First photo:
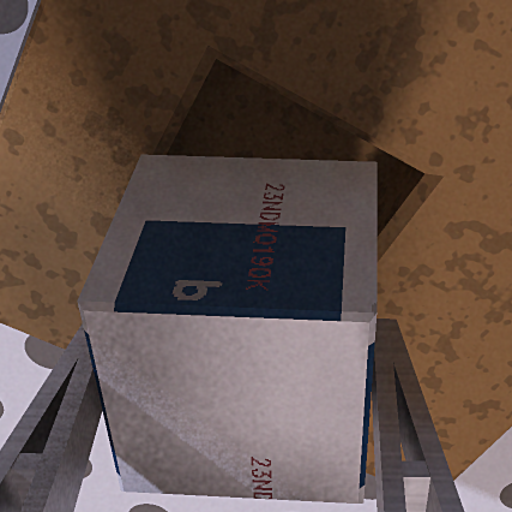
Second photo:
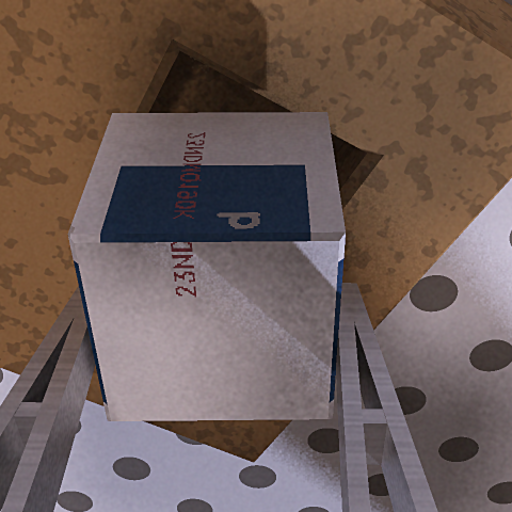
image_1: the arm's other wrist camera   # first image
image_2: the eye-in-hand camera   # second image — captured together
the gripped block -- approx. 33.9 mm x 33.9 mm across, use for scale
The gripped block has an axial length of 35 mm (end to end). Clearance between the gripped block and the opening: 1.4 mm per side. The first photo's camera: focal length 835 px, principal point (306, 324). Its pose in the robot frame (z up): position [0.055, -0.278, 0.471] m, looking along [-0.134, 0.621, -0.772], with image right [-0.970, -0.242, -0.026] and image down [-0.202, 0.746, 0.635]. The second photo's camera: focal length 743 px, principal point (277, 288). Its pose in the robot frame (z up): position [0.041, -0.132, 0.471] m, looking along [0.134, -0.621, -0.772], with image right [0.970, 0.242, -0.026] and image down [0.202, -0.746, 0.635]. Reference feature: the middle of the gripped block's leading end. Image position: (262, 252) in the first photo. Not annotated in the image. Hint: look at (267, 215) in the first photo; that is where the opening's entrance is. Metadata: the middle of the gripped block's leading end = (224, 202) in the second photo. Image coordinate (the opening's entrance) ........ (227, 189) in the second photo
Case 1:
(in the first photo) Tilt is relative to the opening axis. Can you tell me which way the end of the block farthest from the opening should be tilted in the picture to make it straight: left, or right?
Right

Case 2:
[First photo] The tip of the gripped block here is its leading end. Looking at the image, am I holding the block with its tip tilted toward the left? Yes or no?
No
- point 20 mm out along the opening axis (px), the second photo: (217, 255)
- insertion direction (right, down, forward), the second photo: [0.03, -0.63, 0.77]

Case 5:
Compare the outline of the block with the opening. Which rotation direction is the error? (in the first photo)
Counterclockwise

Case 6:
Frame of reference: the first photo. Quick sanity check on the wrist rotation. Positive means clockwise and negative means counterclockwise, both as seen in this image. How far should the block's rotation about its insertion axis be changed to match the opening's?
30°
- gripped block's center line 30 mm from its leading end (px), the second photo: (215, 315)
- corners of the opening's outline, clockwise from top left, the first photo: (214, 64), (426, 180), (308, 334), (119, 247)

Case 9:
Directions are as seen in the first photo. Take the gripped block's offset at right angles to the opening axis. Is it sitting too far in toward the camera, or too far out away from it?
Too far out away from it

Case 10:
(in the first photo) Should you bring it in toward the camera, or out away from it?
In toward the camera
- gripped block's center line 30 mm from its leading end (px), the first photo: (238, 387)
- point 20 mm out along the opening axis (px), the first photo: (258, 289)
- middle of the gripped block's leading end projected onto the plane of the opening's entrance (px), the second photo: (228, 179)
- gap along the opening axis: 7 mm
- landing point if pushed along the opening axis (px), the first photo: (265, 226)
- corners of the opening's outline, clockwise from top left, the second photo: (178, 55), (368, 158), (265, 295), (95, 218)

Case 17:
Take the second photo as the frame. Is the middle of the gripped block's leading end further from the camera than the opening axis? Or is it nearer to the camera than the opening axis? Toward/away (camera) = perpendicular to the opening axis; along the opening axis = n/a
nearer

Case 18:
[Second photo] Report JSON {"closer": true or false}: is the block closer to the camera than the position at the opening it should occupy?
{"closer": true}
